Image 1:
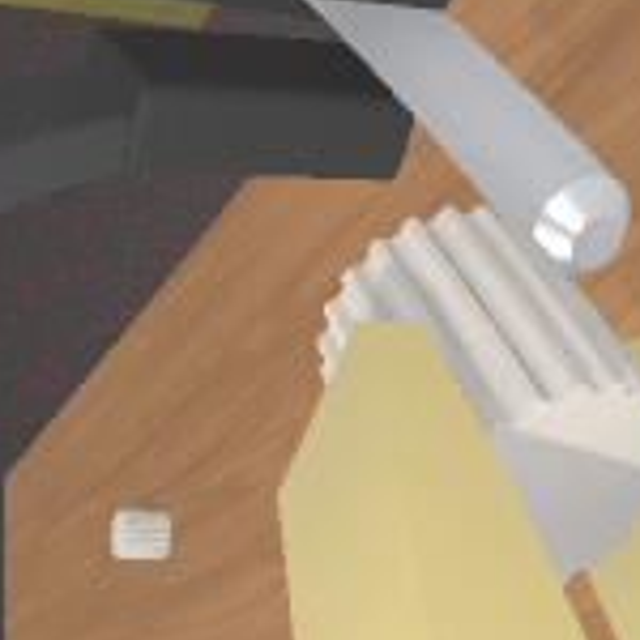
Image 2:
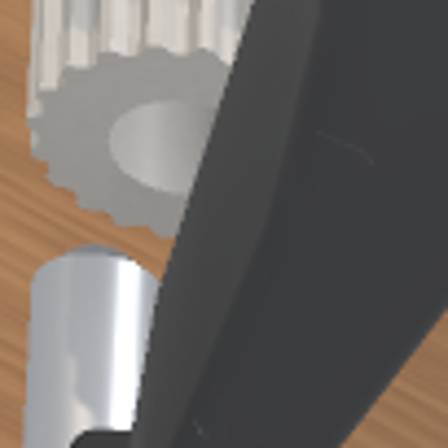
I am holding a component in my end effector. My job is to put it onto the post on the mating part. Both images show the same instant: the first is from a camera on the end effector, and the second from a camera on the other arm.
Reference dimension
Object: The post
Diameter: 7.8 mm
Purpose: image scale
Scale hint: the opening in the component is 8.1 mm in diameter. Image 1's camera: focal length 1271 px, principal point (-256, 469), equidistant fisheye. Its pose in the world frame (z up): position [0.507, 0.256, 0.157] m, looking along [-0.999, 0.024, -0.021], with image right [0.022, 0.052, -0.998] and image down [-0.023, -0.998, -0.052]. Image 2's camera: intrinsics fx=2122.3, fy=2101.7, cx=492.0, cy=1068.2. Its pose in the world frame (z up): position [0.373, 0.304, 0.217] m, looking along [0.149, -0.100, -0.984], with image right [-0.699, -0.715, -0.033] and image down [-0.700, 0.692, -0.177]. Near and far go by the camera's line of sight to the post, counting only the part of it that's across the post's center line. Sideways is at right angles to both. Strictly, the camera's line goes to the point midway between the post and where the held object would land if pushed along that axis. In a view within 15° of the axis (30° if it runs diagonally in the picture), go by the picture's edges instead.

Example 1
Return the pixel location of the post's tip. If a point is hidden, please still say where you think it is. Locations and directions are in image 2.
(100, 264)

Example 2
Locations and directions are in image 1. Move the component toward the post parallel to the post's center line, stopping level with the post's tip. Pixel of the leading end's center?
(435, 316)

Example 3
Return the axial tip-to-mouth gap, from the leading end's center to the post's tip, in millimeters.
0.2 mm

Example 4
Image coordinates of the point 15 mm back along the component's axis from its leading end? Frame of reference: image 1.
(540, 483)

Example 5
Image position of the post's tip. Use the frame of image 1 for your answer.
(596, 243)

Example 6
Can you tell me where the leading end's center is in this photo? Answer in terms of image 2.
(183, 149)

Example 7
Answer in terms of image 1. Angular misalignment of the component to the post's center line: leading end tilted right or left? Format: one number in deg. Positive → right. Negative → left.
0

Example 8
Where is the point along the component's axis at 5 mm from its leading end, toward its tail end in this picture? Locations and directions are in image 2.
(186, 69)

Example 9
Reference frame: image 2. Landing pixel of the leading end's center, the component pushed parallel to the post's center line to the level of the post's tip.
(183, 152)

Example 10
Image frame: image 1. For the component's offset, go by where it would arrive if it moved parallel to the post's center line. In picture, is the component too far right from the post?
No

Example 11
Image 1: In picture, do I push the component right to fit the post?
Yes

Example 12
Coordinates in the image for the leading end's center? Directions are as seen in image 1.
(436, 317)
